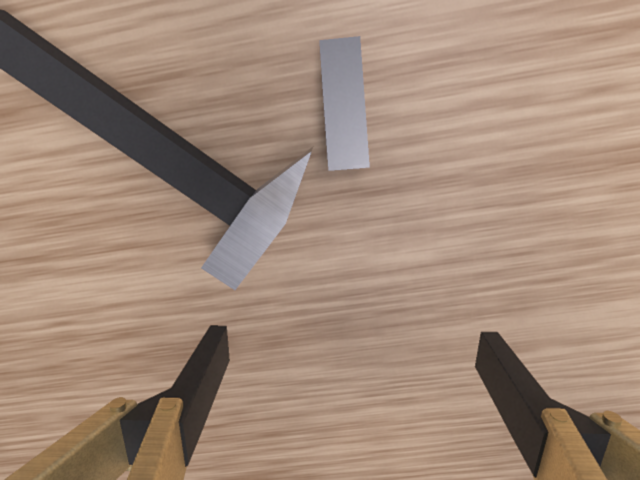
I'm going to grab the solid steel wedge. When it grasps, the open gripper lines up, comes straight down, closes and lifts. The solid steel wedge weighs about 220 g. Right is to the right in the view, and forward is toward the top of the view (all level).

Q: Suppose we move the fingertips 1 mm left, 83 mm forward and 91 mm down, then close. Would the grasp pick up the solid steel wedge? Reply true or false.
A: false
